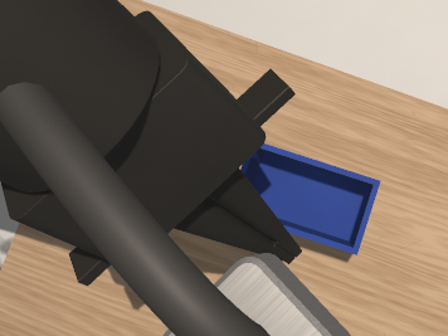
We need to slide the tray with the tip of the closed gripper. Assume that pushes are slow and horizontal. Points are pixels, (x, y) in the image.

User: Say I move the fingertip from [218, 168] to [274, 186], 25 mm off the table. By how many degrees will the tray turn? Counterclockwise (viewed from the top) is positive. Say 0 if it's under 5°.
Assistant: 0
